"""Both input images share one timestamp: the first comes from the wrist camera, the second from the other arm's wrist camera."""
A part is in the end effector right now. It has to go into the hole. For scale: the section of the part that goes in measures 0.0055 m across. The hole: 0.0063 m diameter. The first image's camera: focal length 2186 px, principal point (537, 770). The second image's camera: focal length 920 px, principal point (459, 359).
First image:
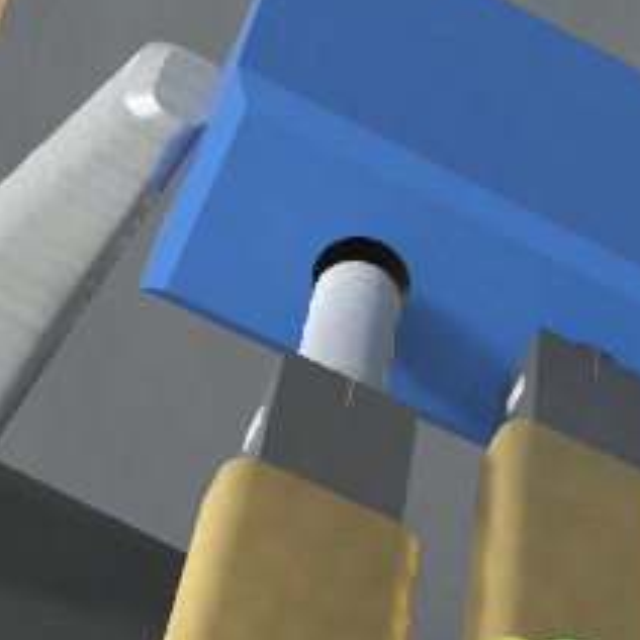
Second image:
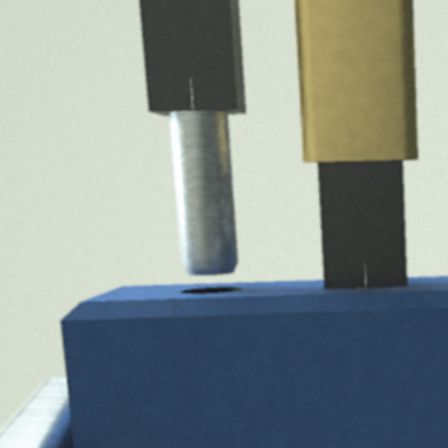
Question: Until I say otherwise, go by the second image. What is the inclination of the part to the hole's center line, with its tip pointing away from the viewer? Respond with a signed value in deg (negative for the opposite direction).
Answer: 0
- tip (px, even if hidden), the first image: (358, 294)
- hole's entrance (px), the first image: (361, 282)
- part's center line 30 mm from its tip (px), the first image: (305, 552)
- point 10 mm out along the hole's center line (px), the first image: (345, 356)
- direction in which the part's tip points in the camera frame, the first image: [0.03, -0.62, 0.78]
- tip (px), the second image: (211, 273)
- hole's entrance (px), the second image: (212, 290)
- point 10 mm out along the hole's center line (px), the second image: (204, 189)
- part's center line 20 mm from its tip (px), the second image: (195, 66)
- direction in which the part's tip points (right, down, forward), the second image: [0.02, 0.98, 0.19]
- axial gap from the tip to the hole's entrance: 1.7 mm
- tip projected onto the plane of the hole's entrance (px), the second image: (212, 290)
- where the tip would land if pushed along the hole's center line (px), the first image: (361, 282)
